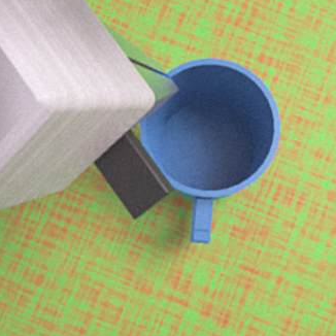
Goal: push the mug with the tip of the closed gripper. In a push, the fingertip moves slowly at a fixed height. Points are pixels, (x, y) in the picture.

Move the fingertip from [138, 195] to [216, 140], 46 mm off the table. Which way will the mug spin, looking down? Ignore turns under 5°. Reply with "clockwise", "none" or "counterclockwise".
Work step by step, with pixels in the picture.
In the picture, it goes mostly right.
The center of mass is at [207, 149].
The push's line passes through the center of mass.
Pushing right, through the center of mass, slides it with almost no turn.
Answer: none
